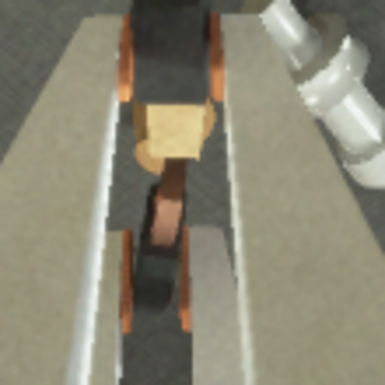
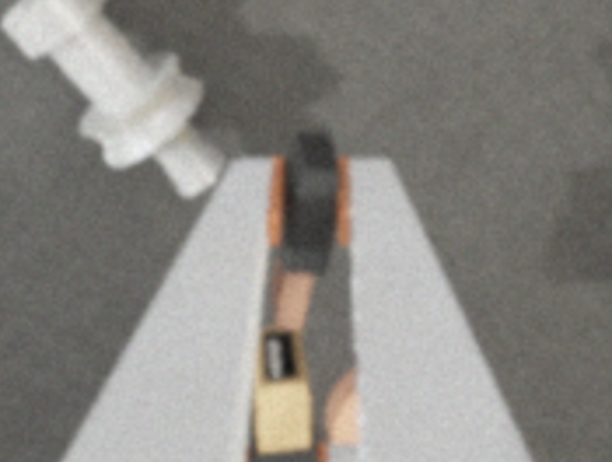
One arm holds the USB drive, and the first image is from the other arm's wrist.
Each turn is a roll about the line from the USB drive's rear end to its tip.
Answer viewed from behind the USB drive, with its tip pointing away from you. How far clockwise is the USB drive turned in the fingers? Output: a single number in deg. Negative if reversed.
-7
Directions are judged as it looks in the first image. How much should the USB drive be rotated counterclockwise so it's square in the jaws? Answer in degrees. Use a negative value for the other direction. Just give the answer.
7
